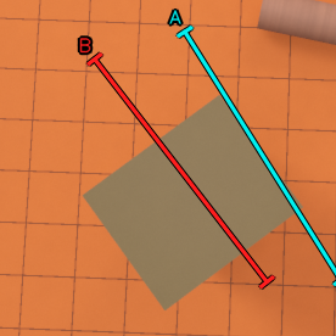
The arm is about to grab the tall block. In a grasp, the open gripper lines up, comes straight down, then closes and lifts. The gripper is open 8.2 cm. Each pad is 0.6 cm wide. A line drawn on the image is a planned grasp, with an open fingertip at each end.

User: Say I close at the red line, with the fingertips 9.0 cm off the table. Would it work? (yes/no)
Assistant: yes
